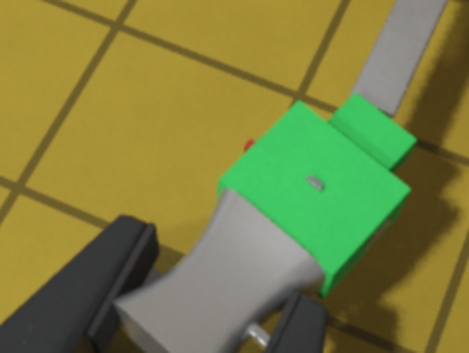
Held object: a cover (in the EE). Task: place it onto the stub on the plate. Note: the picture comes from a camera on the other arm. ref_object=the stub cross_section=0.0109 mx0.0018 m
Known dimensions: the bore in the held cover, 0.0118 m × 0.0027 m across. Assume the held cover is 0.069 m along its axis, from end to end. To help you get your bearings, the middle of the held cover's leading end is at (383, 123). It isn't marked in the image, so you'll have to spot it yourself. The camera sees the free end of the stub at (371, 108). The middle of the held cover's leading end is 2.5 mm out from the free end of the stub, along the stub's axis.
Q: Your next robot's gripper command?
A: Swing the cover's rear end 17° right, pivoting on its leading end. Roll it 2° counterclockwise, as seen from its rear end. Move the cover 3.8 mm left. Then push it straight on.
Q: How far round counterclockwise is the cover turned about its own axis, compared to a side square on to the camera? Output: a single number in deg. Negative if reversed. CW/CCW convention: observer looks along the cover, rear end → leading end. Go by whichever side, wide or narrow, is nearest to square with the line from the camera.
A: 11
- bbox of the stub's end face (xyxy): [347, 96, 394, 119]
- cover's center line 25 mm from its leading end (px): (308, 201)
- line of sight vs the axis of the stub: 59°
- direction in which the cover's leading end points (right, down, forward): [0.66, -0.64, 0.38]
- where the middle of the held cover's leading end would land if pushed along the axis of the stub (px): (387, 114)
